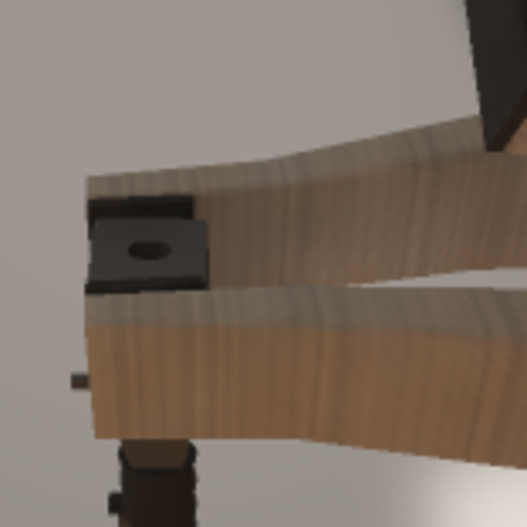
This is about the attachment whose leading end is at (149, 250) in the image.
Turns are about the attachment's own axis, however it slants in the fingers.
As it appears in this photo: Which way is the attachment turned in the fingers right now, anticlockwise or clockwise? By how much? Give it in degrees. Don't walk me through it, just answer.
clockwise, 5°
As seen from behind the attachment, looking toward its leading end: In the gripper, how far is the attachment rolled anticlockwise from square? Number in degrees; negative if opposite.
5
